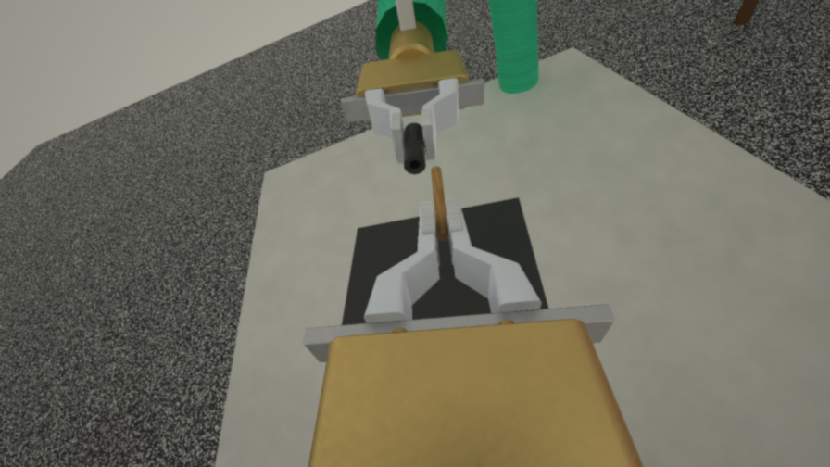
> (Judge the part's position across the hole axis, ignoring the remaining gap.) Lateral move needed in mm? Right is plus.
-11.5 mm

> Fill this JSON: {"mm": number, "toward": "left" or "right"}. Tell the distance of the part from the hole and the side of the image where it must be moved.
{"mm": 11.5, "toward": "left"}

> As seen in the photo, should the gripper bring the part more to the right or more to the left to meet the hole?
It should bring it more to the left.

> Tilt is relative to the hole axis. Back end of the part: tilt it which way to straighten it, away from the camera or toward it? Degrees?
Toward the camera, 6°

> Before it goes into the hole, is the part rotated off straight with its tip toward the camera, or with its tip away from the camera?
It's rotated with its tip toward the camera.
